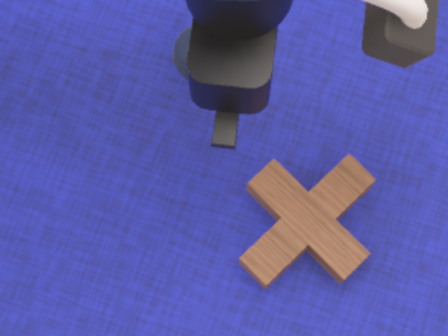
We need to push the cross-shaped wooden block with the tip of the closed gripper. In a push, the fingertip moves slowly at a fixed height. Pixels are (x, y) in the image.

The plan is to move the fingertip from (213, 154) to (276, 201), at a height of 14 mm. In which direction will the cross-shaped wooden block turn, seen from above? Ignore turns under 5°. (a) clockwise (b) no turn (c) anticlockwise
b
